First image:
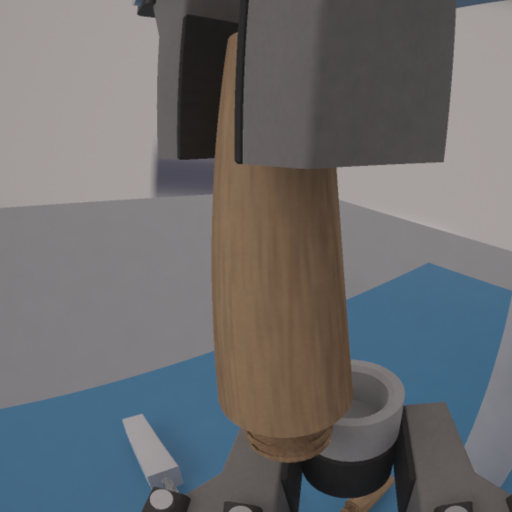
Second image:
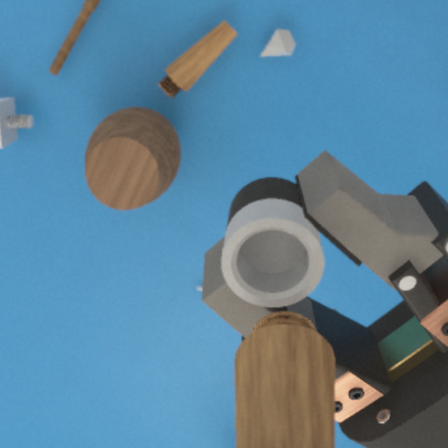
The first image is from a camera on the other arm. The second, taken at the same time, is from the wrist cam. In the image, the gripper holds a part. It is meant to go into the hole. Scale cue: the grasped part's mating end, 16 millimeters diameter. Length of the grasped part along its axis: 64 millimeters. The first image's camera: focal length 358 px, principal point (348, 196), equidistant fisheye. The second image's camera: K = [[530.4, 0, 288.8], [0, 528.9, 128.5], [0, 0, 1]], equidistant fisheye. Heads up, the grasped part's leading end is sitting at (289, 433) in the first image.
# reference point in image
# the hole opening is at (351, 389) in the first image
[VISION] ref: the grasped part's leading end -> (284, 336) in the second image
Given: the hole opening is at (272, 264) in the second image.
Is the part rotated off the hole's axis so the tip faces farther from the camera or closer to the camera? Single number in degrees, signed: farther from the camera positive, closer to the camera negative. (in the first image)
-1
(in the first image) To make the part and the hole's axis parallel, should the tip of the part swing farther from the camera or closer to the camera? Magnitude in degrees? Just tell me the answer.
Farther, 1°
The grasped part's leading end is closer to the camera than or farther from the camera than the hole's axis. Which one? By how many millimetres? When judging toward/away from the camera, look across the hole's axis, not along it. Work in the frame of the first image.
Closer, 15 mm
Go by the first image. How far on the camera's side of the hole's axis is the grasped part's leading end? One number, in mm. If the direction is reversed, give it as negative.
15
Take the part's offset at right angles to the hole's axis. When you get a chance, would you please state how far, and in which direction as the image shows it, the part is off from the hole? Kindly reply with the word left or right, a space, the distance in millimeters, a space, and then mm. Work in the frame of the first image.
left 12 mm
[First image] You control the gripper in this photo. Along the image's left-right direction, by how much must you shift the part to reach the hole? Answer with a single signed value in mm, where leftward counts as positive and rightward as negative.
-12 mm
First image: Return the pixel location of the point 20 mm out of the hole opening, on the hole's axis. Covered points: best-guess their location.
(355, 310)
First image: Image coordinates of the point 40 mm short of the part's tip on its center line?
(275, 216)
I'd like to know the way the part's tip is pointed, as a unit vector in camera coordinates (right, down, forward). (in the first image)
[-0.02, 0.99, 0.14]
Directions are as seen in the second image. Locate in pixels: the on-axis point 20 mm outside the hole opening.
(273, 314)
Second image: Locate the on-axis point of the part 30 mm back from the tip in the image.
(285, 425)
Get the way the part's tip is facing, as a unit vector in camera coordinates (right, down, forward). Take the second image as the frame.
[-0.01, -0.25, 0.97]
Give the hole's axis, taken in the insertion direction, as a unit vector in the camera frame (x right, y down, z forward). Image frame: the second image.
[-0.04, -0.24, 0.97]
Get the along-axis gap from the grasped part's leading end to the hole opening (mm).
1 mm
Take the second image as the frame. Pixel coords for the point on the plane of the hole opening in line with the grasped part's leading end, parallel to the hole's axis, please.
(284, 332)
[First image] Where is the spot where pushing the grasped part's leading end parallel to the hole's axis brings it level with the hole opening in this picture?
(289, 438)
